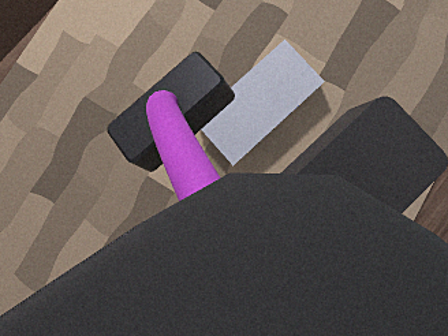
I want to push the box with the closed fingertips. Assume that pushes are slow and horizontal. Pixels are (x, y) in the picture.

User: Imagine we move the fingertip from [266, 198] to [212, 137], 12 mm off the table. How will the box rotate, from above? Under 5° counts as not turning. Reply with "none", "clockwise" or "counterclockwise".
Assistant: clockwise
